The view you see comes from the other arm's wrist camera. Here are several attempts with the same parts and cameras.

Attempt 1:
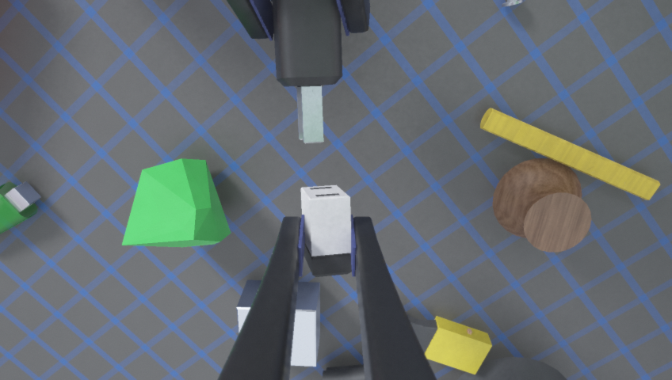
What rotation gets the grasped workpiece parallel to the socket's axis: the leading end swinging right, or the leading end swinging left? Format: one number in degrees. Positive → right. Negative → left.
0.0

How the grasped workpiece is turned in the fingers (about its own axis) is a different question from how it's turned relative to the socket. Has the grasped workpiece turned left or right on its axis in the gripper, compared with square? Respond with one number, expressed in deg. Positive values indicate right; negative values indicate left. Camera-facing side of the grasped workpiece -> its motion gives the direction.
22.2

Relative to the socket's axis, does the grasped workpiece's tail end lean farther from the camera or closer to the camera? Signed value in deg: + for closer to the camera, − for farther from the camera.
0.0
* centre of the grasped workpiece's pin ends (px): (310, 141)
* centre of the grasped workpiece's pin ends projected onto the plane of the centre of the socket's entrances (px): (313, 192)

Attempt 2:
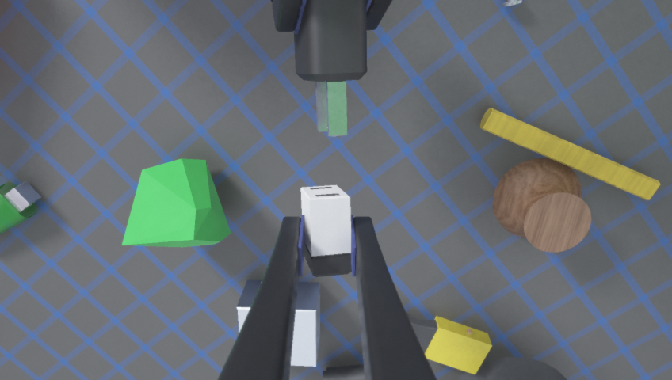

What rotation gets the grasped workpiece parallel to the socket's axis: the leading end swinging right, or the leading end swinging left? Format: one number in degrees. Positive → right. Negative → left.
0.3

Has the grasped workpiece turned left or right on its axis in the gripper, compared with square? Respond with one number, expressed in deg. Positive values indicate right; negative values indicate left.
1.9

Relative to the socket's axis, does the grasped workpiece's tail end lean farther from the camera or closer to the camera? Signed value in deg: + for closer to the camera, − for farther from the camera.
3.1
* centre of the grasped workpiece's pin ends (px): (331, 133)
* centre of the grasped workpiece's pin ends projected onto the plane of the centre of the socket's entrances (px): (333, 187)

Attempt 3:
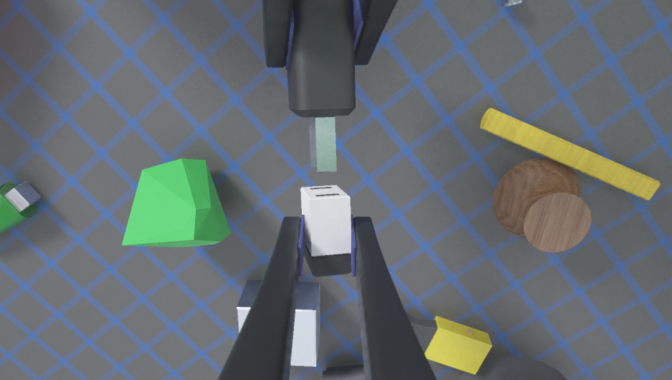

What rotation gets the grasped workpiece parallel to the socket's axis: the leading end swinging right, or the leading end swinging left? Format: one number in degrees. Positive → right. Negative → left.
0.0

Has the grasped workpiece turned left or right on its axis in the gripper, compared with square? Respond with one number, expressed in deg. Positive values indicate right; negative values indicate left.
0.0

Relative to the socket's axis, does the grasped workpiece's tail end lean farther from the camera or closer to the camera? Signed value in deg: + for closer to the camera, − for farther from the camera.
0.0
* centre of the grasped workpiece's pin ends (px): (323, 169)
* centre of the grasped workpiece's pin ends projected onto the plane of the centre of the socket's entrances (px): (324, 191)

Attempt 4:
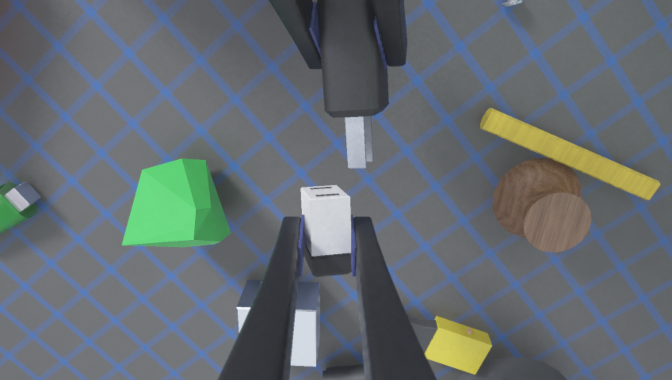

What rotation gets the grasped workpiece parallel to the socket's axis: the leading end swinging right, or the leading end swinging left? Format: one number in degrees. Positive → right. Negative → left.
-1.9

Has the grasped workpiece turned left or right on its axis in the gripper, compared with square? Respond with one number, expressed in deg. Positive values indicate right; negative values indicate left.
0.1

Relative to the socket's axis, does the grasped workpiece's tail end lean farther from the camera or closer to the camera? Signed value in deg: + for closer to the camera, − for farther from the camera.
1.6
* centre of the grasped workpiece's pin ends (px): (361, 164)
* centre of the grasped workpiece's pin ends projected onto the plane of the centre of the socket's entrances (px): (361, 183)
